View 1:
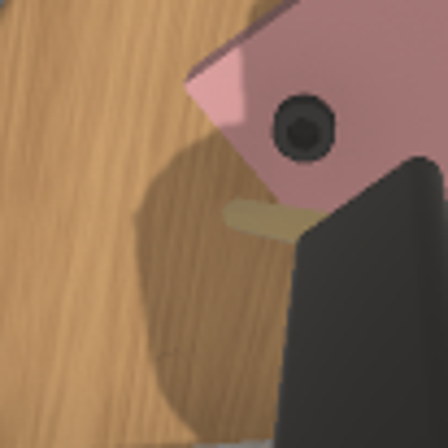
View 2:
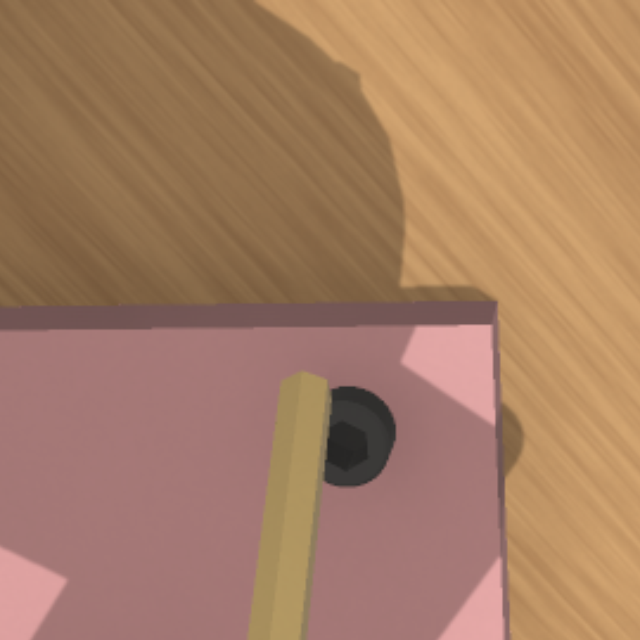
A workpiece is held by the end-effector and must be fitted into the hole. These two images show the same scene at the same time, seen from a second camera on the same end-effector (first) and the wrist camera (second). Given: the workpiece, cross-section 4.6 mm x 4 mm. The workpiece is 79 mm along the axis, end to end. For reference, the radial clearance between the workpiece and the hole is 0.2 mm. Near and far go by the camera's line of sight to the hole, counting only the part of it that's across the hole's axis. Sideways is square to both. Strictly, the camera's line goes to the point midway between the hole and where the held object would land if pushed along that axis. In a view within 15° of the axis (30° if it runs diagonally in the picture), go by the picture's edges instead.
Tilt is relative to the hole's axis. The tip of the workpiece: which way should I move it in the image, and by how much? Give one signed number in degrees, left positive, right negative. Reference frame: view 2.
-14°
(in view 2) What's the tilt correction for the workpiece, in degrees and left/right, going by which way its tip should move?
14° right
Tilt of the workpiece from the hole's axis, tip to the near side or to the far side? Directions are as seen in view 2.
near side
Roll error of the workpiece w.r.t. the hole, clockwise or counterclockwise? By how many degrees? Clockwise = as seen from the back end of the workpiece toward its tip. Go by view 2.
counterclockwise, 1°
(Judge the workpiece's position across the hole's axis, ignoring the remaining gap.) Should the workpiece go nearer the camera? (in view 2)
No
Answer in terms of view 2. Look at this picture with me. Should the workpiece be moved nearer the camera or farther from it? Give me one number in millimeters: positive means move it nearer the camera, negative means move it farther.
-8.9 mm
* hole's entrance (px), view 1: [303, 134]
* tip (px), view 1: [238, 214]
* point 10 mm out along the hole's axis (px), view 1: [300, 158]
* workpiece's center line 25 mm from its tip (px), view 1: [297, 226]
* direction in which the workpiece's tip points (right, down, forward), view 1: [-0.48, -0.13, 0.87]
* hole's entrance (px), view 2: [344, 446]
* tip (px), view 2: [306, 387]
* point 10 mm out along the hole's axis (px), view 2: [327, 483]
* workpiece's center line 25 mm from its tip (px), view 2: [279, 622]
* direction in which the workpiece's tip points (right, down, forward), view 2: [-0.01, -0.80, 0.60]
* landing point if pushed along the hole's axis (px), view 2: [332, 340]
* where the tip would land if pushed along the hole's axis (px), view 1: [246, 176]
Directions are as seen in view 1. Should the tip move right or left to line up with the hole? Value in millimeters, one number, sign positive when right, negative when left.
6.7
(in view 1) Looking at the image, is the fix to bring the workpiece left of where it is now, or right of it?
The fix is to bring it right.
